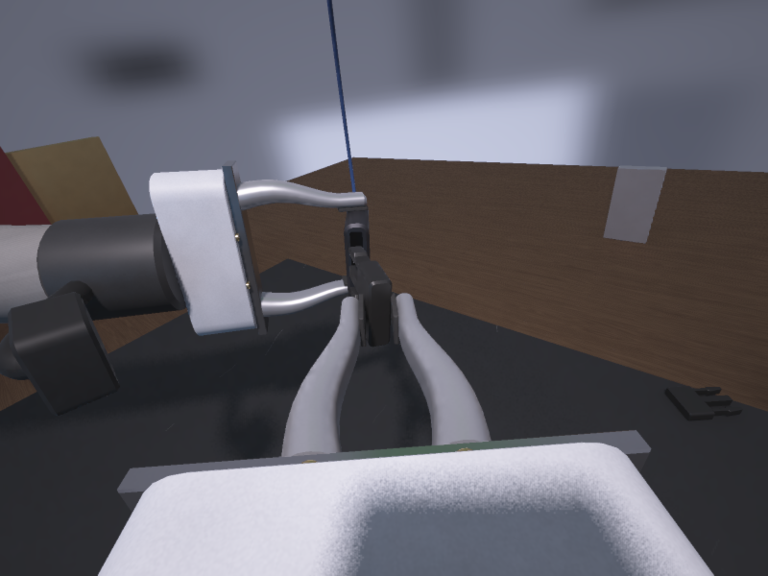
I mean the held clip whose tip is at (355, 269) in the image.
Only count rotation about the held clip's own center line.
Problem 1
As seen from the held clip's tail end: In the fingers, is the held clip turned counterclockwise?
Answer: No
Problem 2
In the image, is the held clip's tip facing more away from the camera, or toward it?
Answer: Away
